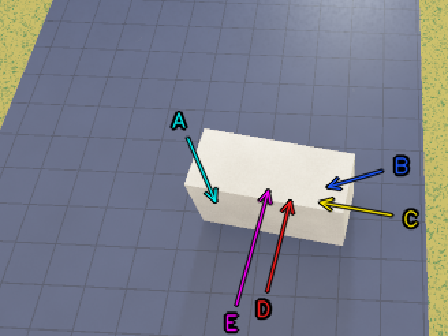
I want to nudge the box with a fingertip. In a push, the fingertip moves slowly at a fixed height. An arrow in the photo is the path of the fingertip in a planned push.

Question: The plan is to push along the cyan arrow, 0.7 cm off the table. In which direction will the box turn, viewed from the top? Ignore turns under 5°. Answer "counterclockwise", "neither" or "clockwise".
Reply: counterclockwise
